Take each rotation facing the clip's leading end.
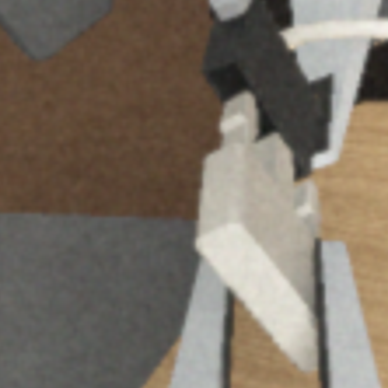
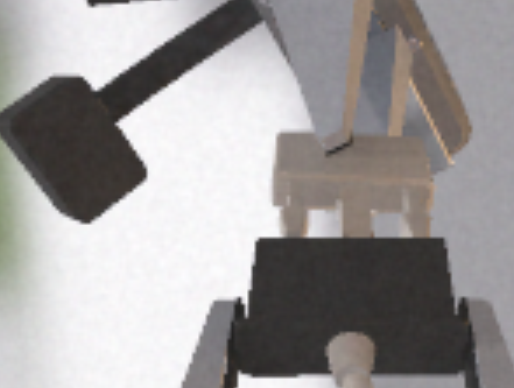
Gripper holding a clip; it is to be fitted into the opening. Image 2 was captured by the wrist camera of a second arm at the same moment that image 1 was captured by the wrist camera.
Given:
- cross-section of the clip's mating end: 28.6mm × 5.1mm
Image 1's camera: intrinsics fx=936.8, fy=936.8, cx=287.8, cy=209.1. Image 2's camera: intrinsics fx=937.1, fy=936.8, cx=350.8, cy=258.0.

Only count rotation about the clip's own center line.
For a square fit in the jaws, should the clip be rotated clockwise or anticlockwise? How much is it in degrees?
anticlockwise, 31°

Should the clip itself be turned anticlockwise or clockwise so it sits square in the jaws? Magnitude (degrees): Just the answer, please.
anticlockwise, 31°
